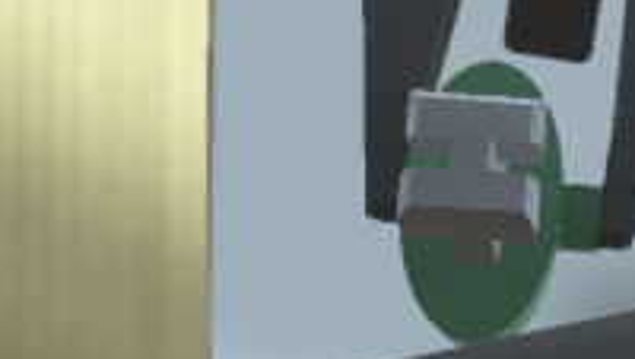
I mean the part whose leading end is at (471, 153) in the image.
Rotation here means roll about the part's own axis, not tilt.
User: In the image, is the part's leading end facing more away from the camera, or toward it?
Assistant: Toward

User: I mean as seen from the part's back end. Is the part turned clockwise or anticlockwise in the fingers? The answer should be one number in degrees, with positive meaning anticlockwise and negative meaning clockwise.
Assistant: -4.0

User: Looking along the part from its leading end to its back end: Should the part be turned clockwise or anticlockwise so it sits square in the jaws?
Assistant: Clockwise
